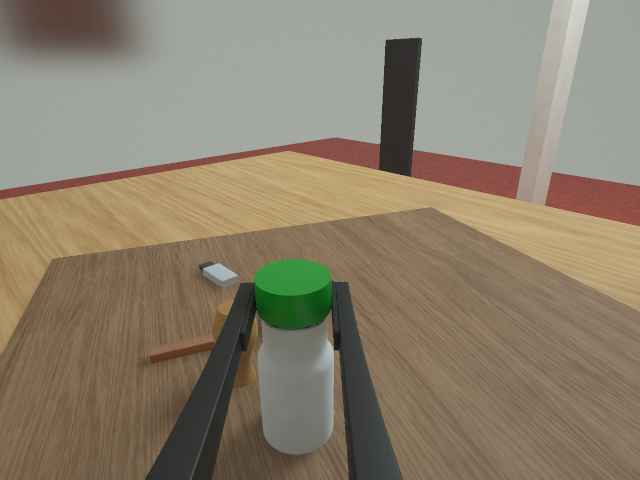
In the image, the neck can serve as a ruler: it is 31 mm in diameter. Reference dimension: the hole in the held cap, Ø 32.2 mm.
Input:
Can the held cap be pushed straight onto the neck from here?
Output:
Yes. It's lined up and straight, so push it straight on.
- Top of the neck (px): (294, 311)
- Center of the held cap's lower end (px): (294, 306)
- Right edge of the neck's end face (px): (325, 309)
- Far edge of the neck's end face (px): (293, 295)
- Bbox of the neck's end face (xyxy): [262, 295, 326, 330]
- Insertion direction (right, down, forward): [0.01, 0.92, 0.39]
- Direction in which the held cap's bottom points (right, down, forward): [0.01, 0.92, 0.39]
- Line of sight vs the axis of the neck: 57°
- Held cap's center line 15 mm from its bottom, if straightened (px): (293, 278)
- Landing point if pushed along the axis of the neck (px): (294, 311)
